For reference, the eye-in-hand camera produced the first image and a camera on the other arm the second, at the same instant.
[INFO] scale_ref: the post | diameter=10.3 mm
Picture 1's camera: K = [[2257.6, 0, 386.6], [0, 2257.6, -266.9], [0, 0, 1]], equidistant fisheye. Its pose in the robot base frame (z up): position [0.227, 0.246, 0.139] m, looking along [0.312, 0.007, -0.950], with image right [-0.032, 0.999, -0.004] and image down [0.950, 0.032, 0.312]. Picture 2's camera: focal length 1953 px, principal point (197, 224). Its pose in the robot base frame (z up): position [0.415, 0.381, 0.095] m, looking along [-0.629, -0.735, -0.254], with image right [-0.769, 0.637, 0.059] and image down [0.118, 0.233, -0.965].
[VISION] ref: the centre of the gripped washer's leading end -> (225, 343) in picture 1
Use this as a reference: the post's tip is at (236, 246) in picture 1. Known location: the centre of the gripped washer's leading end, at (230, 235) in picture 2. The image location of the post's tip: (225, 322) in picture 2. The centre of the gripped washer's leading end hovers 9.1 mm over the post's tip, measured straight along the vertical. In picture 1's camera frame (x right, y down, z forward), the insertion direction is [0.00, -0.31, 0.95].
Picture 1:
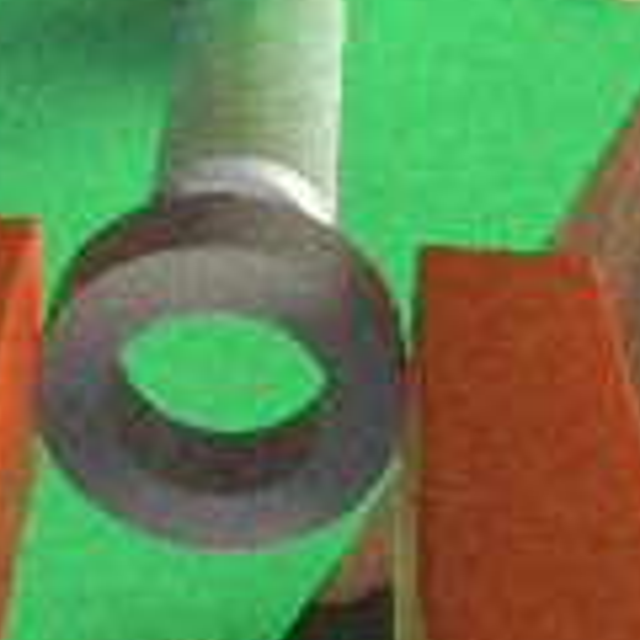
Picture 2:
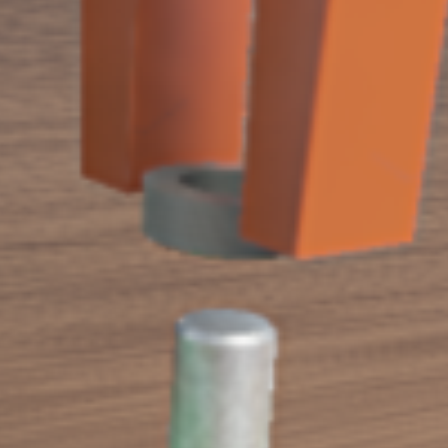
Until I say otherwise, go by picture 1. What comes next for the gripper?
It's lined up and straight, so push it straight on.
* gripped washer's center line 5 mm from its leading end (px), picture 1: (217, 400)
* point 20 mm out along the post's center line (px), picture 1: (209, 470)
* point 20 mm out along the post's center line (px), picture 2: (238, 128)
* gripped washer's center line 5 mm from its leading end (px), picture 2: (233, 187)
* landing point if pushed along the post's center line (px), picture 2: (224, 322)
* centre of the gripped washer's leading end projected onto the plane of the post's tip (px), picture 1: (236, 250)
